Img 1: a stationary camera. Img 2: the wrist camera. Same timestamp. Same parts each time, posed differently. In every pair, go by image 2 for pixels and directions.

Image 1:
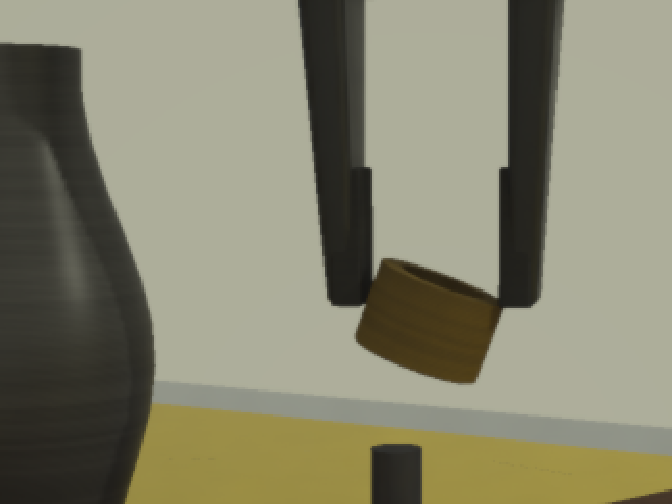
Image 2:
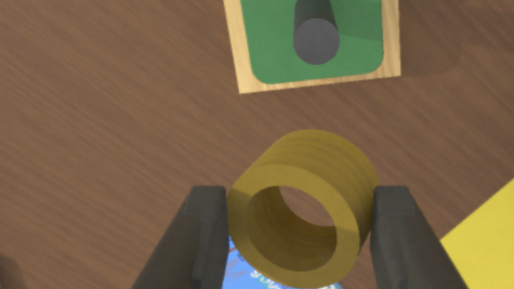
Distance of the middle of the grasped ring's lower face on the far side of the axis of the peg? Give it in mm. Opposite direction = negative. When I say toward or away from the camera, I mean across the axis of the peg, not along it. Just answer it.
32
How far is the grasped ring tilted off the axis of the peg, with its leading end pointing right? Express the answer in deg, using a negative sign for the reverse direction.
21
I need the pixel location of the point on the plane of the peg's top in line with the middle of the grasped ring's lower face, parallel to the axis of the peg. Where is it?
[317, 160]

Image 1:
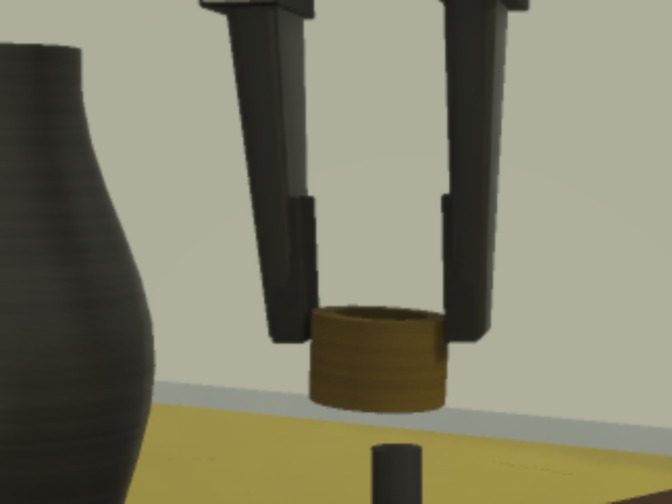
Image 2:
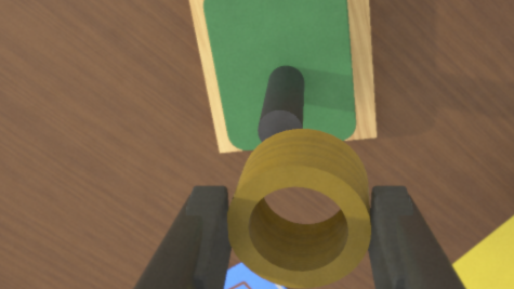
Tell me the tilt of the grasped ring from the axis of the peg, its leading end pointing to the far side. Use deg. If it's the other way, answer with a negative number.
0
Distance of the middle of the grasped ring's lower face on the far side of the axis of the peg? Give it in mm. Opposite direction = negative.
11
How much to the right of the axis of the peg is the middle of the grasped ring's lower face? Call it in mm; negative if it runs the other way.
7
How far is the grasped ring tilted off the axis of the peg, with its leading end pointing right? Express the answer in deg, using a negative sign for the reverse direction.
4
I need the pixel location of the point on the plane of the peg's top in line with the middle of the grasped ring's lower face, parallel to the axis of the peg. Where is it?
[305, 170]

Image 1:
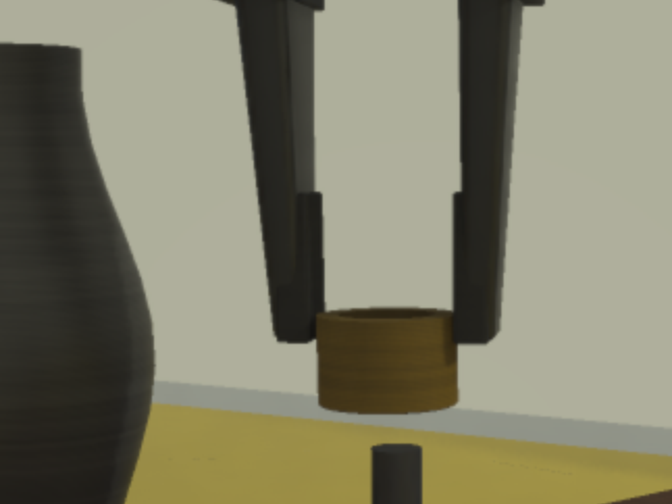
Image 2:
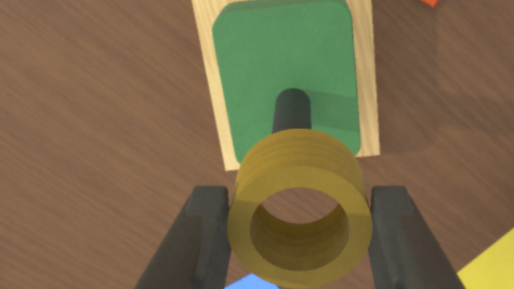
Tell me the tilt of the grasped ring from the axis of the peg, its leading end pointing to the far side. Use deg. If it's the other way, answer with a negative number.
0
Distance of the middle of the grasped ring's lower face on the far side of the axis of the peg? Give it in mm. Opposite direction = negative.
4
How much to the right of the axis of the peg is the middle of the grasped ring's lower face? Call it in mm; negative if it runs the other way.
2
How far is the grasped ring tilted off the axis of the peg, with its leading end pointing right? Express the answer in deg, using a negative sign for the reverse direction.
0
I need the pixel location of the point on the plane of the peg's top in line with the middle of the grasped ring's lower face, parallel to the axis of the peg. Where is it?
[299, 169]

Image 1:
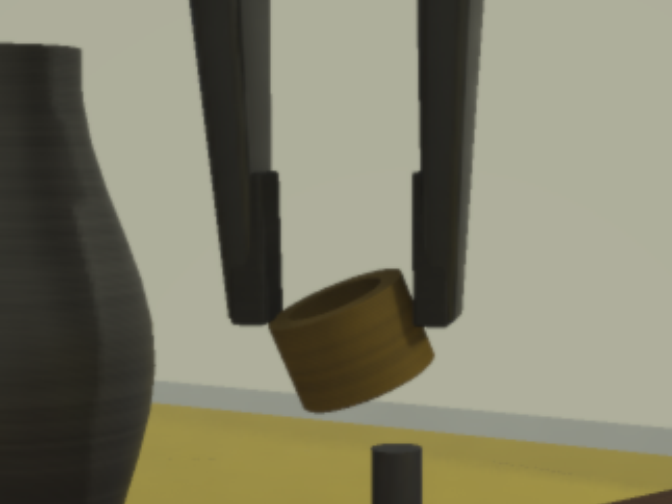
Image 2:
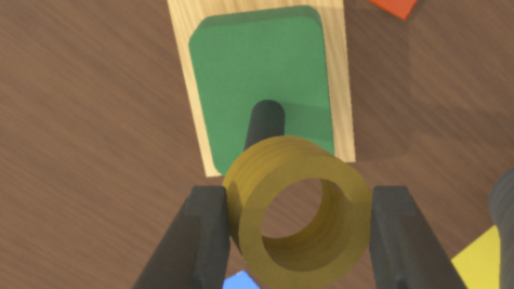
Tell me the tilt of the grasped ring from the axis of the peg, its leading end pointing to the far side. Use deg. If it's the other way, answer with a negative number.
13
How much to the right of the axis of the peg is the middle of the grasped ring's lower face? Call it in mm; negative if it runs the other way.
6
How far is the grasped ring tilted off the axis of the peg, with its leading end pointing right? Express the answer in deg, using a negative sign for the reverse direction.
-18
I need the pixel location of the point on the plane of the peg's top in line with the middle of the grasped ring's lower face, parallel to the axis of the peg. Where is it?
[283, 169]

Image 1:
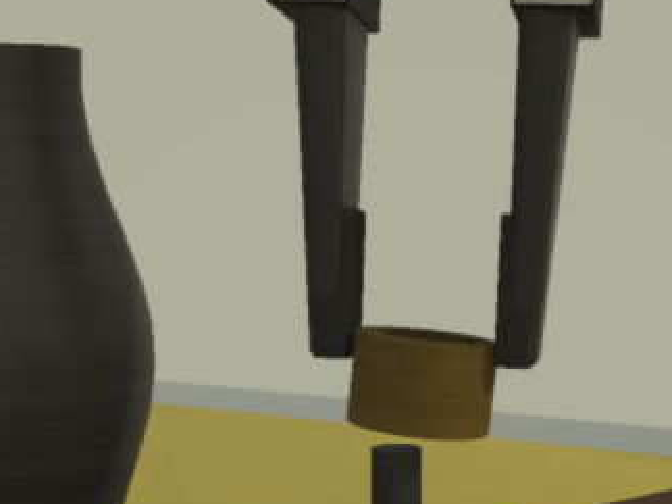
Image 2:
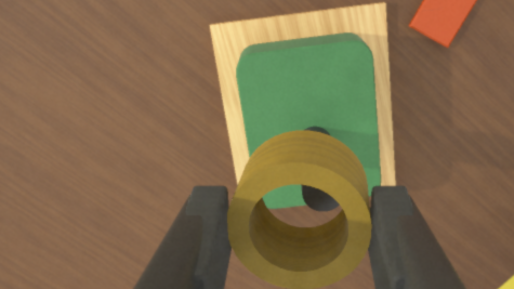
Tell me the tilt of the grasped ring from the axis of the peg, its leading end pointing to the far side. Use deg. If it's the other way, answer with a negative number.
-1
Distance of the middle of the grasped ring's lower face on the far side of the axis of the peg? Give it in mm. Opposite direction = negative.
-4
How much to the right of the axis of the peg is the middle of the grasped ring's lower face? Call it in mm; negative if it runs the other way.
-5
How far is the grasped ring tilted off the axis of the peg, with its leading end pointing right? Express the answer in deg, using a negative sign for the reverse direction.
6
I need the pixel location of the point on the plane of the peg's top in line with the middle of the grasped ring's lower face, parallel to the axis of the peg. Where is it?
[303, 180]

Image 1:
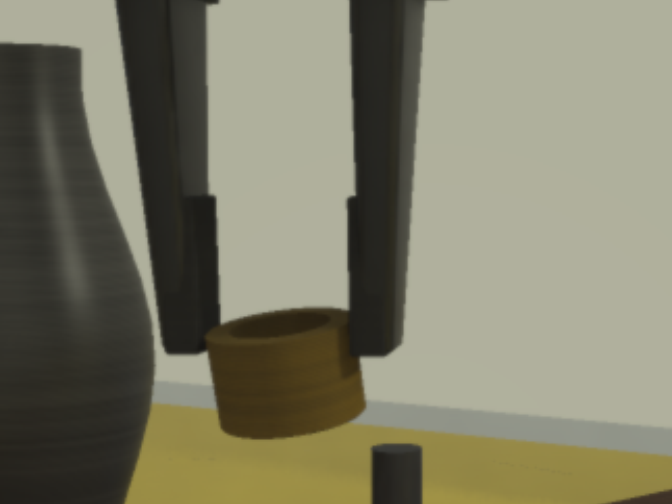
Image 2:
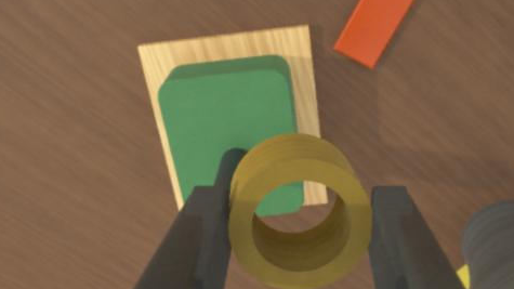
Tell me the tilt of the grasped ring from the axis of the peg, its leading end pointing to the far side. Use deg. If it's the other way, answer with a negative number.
8
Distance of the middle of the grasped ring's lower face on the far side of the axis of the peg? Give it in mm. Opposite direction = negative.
-18
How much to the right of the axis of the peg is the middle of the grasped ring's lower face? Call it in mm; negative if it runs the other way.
17
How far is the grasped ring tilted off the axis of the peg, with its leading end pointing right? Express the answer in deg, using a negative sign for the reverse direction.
-4
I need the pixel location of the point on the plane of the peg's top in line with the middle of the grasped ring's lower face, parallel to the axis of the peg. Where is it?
[294, 176]
